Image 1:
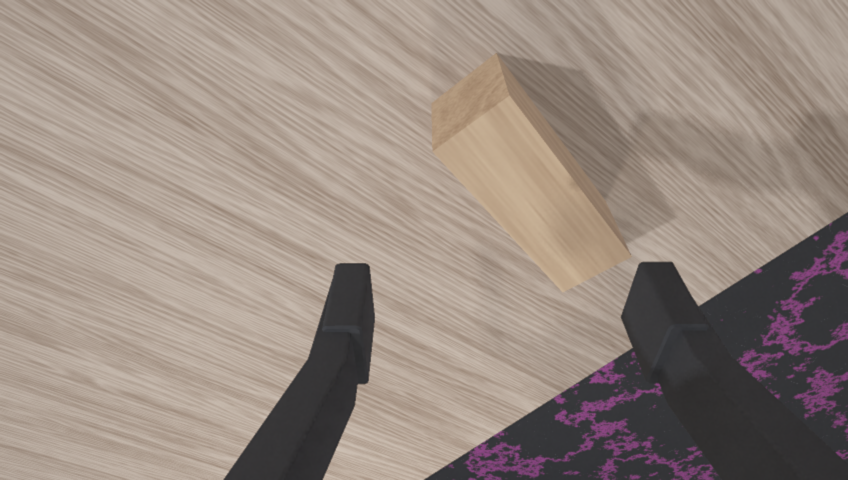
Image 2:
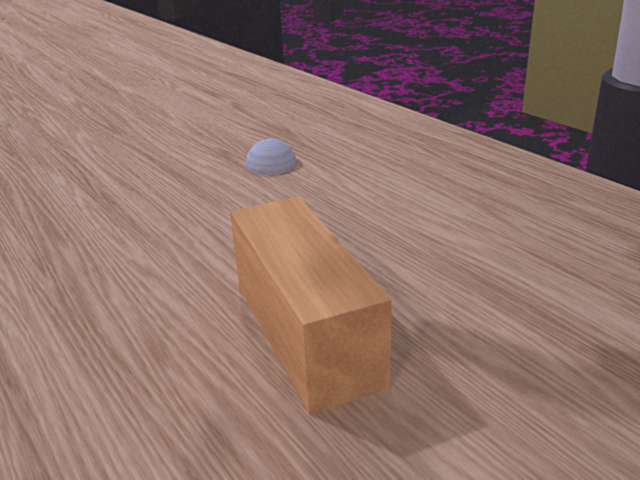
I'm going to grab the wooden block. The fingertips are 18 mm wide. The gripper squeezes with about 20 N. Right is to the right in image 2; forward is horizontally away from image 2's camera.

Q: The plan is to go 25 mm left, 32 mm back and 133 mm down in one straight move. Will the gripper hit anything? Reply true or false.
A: true
